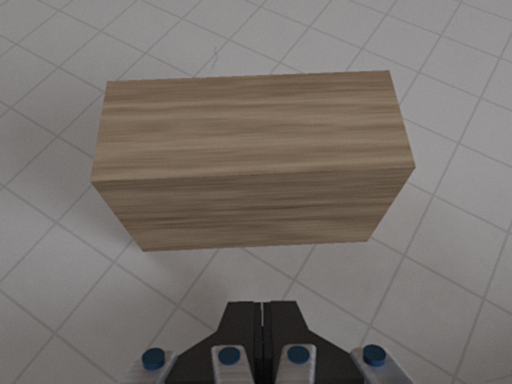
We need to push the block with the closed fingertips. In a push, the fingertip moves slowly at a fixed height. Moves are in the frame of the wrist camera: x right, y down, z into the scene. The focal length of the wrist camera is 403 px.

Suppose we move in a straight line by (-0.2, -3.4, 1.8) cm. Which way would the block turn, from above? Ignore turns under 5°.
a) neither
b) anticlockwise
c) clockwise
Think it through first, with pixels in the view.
The push goes from (262, 334) to (253, 202).
In the view, it goes mostly up.
The center of mass is at (252, 170). Projected to the push's height, it's at (253, 189).
The push's line passes through the center of mass.
Pushing up, through the center of mass, slides it with almost no turn.
Answer: a

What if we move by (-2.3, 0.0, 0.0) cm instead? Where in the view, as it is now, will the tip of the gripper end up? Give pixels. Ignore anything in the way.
(175, 334)

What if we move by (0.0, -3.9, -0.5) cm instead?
(262, 182)
